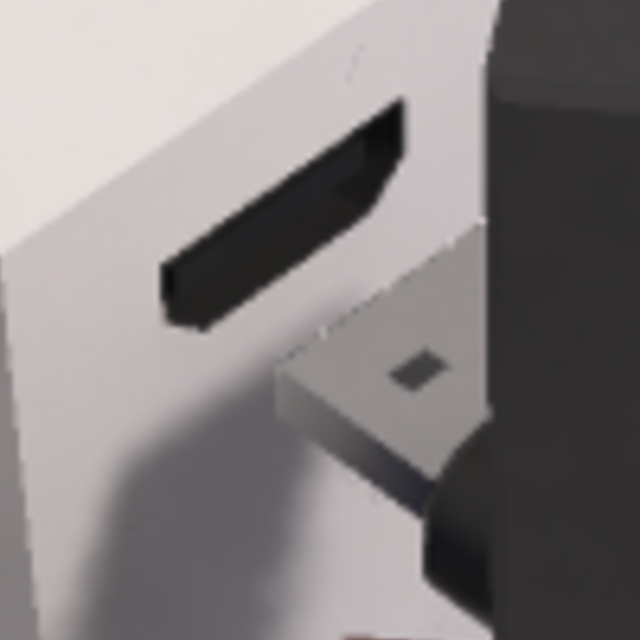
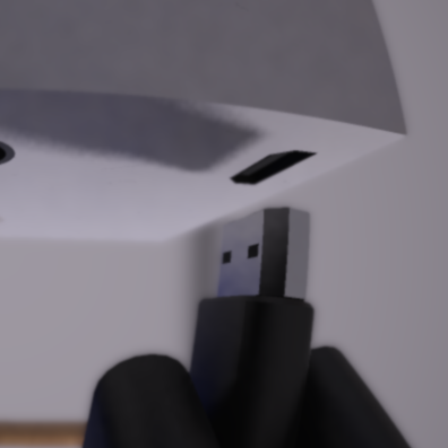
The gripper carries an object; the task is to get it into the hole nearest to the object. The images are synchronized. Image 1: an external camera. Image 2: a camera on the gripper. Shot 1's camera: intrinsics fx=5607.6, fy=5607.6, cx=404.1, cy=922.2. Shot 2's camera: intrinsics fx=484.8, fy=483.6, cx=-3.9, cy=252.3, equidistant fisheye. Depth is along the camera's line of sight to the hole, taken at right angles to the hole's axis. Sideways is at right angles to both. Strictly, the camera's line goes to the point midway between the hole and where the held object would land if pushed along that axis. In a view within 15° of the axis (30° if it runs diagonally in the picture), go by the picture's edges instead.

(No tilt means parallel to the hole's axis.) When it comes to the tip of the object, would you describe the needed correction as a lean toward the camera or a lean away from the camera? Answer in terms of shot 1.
Away
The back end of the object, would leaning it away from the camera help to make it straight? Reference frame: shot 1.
No
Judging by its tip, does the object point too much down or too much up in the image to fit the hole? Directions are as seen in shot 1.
up
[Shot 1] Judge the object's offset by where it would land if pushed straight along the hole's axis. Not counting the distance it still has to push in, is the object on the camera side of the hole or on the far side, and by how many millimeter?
On the far side, 1.1 mm.
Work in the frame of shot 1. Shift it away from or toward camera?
Toward
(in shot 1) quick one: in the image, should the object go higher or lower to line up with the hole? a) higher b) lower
a
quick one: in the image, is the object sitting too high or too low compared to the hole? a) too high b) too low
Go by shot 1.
b
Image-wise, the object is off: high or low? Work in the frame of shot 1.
Low
